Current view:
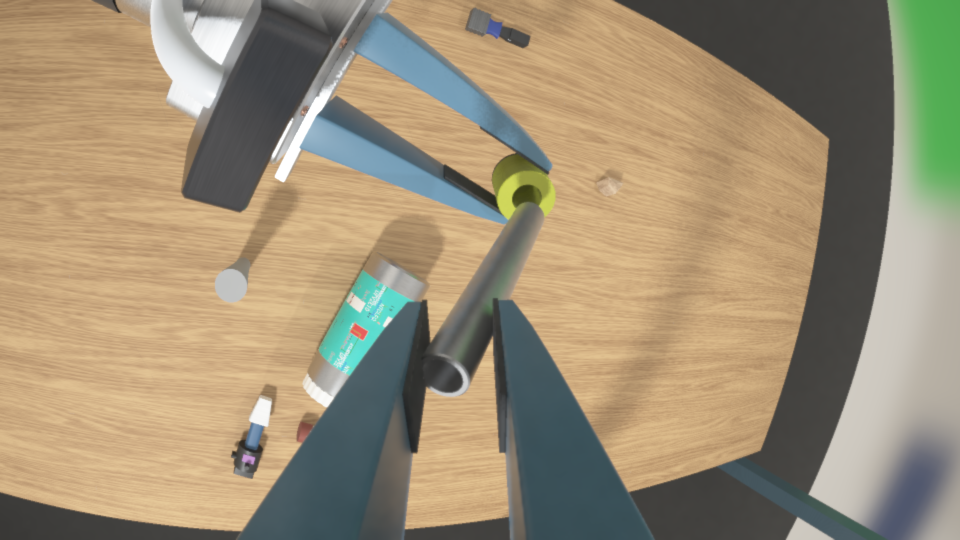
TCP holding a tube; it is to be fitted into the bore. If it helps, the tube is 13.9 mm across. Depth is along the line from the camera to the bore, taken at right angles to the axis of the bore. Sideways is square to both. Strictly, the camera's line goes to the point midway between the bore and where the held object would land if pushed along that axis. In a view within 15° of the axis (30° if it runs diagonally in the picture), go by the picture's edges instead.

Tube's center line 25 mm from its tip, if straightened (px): (540, 245)
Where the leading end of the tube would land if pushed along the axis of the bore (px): (522, 199)
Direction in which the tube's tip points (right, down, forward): [0.30, -0.45, 0.84]
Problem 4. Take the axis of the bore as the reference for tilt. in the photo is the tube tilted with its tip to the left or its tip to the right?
right
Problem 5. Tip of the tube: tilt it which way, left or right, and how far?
18° to the left
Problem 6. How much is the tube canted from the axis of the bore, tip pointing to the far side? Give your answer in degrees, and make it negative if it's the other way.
13
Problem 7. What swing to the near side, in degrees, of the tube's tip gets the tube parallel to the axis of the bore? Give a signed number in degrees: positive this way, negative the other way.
13
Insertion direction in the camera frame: [-0.07, -0.54, 0.84]
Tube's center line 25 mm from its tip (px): (517, 239)
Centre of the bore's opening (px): (526, 198)
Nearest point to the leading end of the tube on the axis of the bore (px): (534, 215)
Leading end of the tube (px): (529, 216)
